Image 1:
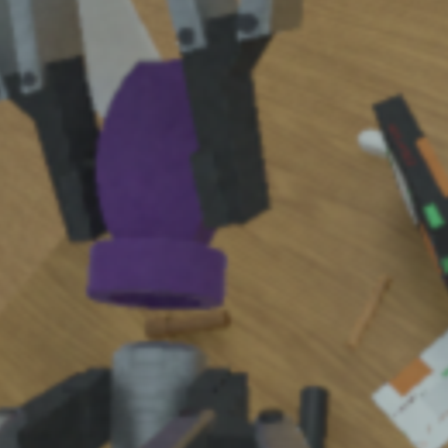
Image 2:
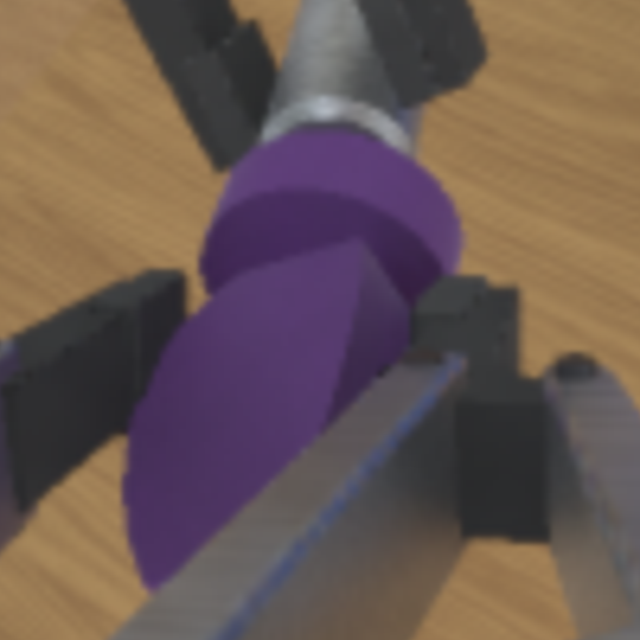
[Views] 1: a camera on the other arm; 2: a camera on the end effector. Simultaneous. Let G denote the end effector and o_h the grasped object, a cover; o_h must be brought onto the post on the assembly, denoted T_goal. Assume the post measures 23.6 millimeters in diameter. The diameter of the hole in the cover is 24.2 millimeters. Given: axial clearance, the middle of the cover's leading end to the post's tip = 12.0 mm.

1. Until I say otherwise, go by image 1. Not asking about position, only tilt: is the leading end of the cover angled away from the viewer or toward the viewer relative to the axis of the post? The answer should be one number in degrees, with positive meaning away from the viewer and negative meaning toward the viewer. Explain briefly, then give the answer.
Leading end at [155, 301]
50 mm back along its center line: [172, 113]
If it were straight, that would be at [169, 118]
The difference has a component of 5.9 px toward the viewer
At about 1.62 px/mm, that's 5.9 / 1.62 = 3.6 mm
Its rear end leans asin(3.6 / 50) = 4° that way, so its leading end points away from the viewer
Answer: 4

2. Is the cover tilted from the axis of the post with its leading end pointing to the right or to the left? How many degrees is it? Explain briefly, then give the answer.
Leading end at [155, 301]
50 mm back along its center line: [172, 113]
If it were straight, that would be at [169, 118]
The difference has a component of 2.9 px to the right
At about 3.75 px/mm, that's 2.9 / 3.75 = 0.8 mm
Its rear end leans asin(0.8 / 50) = 1° that way, so its leading end points to the left
Answer: left, 1°
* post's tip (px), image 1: [161, 348]
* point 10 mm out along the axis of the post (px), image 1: [162, 308]
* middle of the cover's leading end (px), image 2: [341, 226]
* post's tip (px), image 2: [334, 168]
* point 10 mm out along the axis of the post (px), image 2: [324, 216]
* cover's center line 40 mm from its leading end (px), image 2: [278, 447]
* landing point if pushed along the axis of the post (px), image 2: [352, 168]
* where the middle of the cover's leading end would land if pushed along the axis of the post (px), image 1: [152, 348]

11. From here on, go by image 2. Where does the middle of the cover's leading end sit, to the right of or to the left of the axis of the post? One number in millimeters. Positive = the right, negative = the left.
2.6

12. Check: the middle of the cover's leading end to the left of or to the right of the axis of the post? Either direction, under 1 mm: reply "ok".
right
